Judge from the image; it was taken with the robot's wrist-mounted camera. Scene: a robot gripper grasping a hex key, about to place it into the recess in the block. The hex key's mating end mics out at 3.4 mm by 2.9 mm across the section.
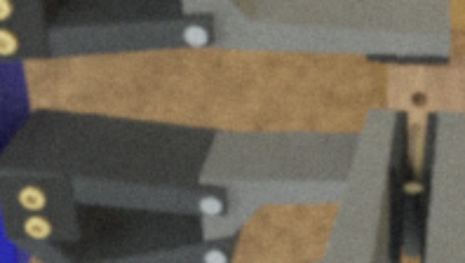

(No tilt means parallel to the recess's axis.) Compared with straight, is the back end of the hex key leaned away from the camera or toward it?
Toward the camera
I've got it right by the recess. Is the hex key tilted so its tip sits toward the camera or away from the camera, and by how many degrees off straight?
Tip away from the camera, 10°
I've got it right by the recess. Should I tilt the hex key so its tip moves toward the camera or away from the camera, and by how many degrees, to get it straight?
Tip toward the camera, 10°
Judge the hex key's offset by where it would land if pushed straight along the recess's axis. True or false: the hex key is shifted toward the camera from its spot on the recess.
True
